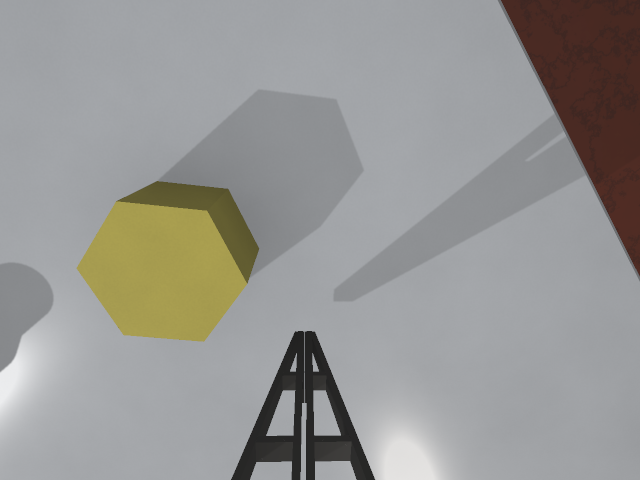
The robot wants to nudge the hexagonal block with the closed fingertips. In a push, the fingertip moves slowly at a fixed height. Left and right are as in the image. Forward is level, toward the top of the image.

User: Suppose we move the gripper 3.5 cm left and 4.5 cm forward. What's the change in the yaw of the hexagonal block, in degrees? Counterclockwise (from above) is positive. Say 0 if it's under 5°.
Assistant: 24

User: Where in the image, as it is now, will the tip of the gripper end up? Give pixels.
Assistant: (219, 245)

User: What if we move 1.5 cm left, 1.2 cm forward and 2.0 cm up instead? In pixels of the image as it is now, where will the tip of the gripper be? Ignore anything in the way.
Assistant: (265, 339)

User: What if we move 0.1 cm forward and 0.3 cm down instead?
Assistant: (304, 331)
